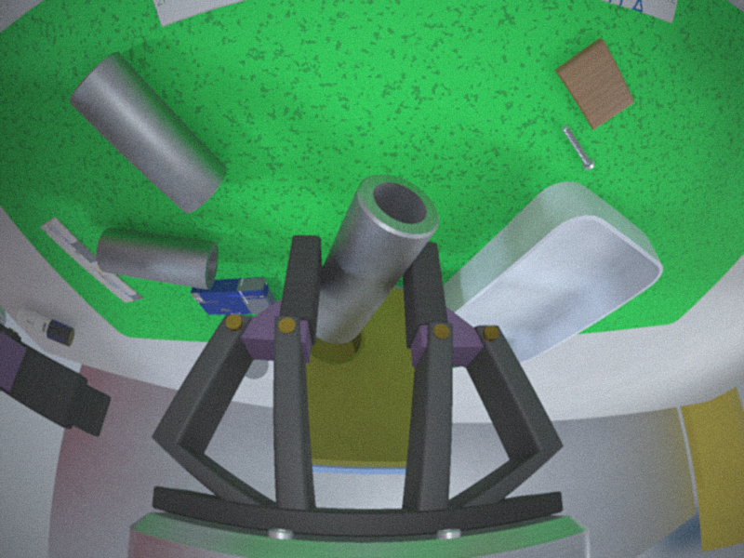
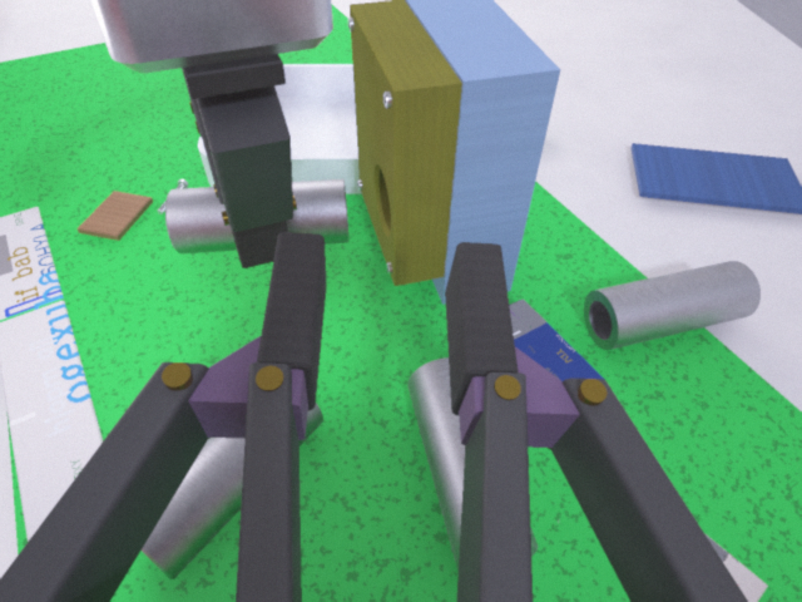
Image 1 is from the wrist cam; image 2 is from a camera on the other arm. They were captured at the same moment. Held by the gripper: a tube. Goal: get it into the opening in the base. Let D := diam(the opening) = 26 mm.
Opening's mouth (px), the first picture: [334, 334]
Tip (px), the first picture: [333, 316]
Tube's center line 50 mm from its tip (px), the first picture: [378, 240]
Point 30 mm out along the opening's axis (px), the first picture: [342, 300]
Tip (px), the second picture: [346, 211]
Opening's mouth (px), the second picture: [382, 200]
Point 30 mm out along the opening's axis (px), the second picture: [309, 212]
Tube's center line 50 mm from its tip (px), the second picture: [220, 219]
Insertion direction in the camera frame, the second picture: [0.97, -0.19, 0.18]
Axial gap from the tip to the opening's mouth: 15 mm
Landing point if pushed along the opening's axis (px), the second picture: [383, 205]
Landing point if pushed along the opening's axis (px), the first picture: [330, 332]
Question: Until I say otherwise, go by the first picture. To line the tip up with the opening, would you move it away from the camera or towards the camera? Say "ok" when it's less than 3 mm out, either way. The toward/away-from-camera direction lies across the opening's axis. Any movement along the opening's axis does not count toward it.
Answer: ok
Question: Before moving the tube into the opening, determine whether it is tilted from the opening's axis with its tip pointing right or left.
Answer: Left
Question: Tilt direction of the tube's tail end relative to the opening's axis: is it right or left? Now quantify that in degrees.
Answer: Right, 9°
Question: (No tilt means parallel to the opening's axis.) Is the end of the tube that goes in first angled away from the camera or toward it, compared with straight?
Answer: toward
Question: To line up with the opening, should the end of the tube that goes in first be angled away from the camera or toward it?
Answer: away
